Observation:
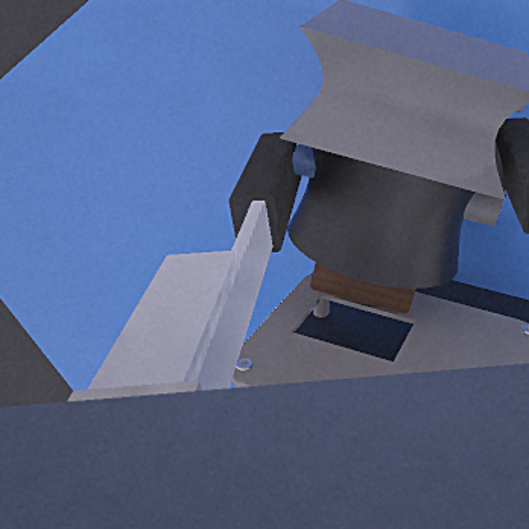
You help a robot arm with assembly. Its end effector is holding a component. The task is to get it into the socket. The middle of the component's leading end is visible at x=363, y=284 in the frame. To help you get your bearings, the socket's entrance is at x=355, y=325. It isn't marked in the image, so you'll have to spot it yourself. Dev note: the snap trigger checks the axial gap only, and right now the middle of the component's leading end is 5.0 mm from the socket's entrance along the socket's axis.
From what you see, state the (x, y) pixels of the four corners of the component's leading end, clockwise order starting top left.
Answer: x=325, y=257, x=411, y=280, x=405, y=313, x=311, y=289

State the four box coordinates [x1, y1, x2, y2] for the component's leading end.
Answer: [311, 257, 411, 313]

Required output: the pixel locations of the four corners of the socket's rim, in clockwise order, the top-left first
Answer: x=322, y=294, x=415, y=320, x=393, y=362, x=291, y=331

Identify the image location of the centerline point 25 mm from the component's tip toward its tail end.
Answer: x=382, y=216

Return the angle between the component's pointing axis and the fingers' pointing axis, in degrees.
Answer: 89

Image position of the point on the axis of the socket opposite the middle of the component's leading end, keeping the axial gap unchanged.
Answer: x=356, y=311

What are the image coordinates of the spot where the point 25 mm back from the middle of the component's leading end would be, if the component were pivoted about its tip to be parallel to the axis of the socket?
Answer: x=369, y=214

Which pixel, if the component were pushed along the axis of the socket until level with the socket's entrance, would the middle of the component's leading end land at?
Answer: x=362, y=298

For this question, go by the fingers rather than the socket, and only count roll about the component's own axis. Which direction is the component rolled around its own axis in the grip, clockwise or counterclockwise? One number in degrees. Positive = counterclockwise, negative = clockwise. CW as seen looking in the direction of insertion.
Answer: -8

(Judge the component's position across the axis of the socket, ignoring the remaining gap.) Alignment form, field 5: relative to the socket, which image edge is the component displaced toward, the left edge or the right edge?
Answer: Right edge

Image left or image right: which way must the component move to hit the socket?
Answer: Image left

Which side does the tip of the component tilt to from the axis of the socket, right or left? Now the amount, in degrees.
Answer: 9° left

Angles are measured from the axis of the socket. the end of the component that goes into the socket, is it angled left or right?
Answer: left

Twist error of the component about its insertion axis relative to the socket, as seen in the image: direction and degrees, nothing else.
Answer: counterclockwise 13°

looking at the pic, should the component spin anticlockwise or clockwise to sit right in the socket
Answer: clockwise

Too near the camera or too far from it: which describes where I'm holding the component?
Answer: Too far from it.
